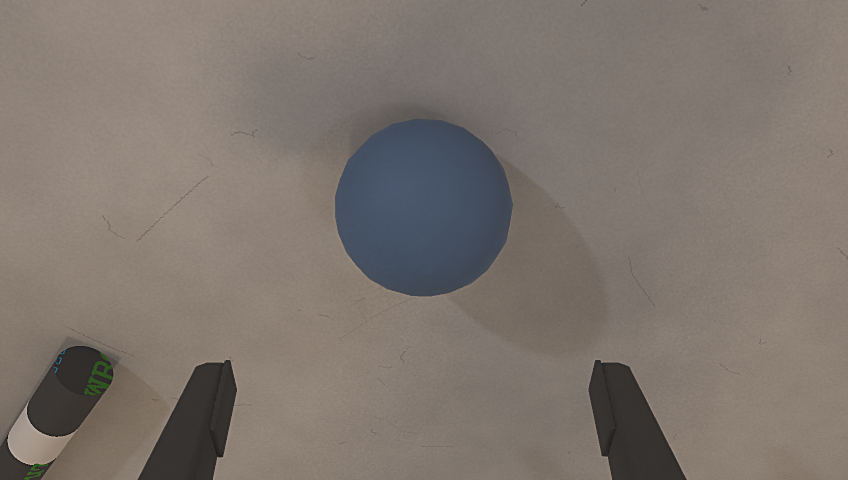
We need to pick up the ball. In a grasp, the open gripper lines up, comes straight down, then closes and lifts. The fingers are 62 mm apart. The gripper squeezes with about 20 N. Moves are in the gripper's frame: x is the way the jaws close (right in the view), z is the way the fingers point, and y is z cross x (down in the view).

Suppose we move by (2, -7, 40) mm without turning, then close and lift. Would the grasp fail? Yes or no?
No
